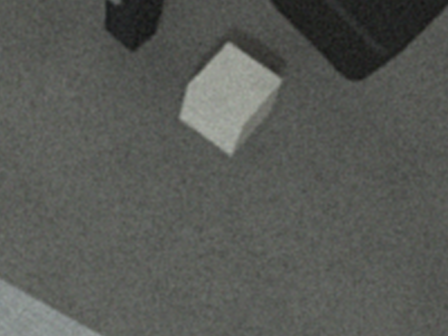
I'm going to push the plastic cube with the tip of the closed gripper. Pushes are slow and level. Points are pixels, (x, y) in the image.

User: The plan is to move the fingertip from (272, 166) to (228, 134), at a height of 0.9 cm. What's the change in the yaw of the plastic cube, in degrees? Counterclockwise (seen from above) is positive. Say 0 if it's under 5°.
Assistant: -17

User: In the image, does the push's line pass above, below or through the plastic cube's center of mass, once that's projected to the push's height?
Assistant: Below it

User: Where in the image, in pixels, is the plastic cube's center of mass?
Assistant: (229, 99)

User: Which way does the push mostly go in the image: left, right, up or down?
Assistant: left
